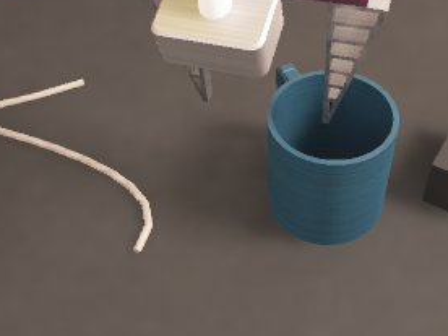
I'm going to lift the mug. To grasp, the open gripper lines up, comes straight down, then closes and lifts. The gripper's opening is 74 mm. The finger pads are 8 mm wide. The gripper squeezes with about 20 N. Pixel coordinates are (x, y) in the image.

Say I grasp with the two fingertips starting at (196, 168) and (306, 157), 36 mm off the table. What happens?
It's held firmly, and lifts cleanly.
